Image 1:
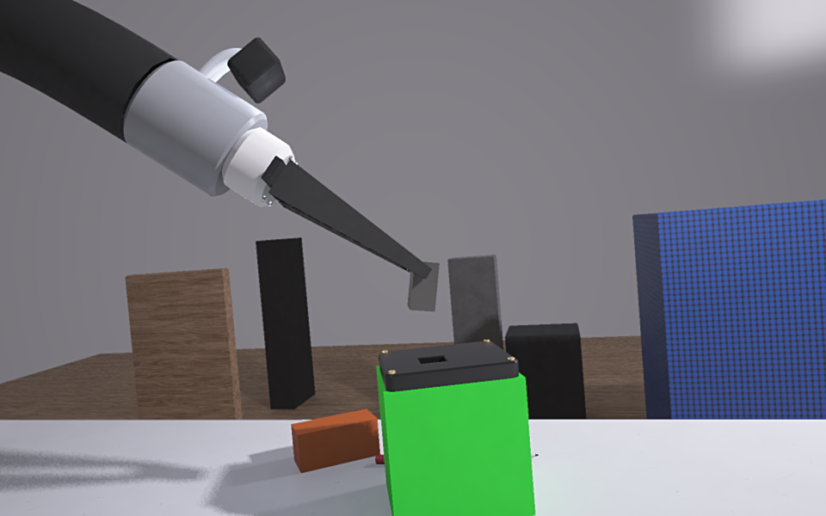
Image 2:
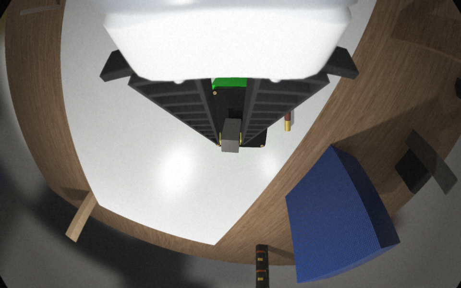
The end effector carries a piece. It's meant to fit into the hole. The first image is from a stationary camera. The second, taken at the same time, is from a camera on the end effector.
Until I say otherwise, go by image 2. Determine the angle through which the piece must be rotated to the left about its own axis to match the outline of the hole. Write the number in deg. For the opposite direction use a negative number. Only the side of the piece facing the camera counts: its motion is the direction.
0
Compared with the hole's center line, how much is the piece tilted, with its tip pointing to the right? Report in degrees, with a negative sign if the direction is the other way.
3
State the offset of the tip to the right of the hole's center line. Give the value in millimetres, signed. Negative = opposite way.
-1.7
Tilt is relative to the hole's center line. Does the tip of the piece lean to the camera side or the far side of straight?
It leans to the camera side, by 10°.
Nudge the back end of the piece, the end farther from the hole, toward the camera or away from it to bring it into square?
Toward the camera
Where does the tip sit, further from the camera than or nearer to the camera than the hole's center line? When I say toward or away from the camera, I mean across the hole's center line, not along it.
Nearer
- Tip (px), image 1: (420, 308)
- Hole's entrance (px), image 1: (432, 359)
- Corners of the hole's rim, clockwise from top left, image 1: (418, 358), (443, 355), (447, 360), (421, 363)
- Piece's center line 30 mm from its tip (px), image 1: (424, 269)
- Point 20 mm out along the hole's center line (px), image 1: (430, 333)
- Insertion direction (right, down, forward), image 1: [0.08, 1.00, 0.03]
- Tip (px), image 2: (233, 124)
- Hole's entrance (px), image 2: (235, 115)
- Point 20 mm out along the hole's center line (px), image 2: (235, 121)
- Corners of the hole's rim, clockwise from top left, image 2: (228, 108), (242, 108), (242, 121), (229, 120)
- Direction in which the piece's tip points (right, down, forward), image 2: [0.12, -0.72, 0.68]
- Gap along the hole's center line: 40.2 mm
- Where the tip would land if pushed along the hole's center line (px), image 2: (234, 111)
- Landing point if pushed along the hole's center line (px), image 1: (425, 360)
